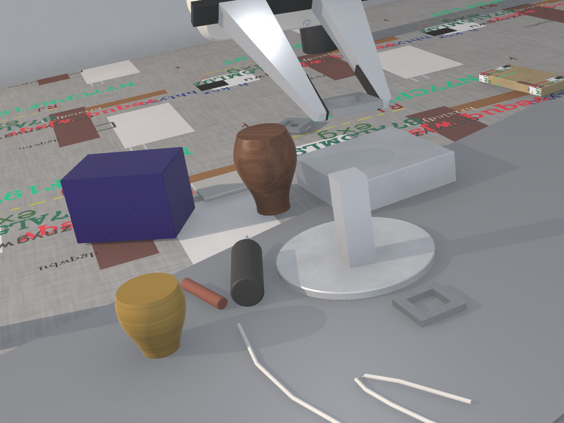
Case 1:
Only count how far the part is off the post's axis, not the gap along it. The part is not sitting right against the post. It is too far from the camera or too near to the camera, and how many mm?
Too near to the camera, by 11.3 mm.
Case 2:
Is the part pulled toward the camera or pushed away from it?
pulled
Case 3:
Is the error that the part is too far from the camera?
No
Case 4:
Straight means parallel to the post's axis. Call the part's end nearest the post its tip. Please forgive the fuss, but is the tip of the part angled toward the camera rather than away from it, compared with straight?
Yes
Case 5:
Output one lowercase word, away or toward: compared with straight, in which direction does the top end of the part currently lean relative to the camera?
away
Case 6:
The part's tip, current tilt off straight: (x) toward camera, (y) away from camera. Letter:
x
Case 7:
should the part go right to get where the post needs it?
no
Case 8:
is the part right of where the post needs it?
yes
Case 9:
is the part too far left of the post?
no
